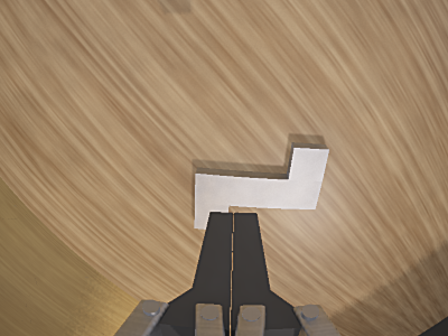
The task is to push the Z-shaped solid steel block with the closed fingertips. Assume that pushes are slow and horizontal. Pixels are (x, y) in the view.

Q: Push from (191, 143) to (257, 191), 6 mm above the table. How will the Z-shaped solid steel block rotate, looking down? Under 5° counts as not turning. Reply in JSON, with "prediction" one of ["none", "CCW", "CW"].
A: {"prediction": "CCW"}
